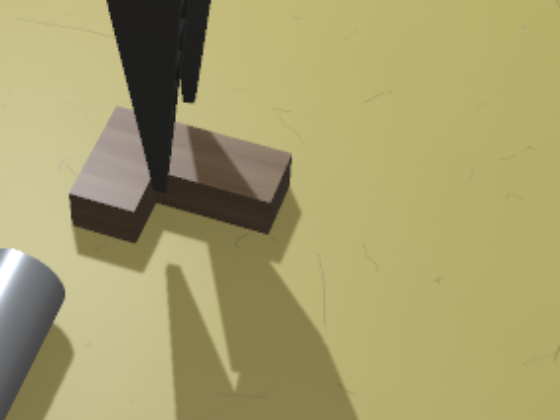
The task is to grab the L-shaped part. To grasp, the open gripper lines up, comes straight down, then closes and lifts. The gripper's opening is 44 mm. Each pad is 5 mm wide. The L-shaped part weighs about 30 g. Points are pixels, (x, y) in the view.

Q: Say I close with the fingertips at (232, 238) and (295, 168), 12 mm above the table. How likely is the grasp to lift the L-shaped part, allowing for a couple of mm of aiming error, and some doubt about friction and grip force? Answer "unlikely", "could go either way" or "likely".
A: could go either way
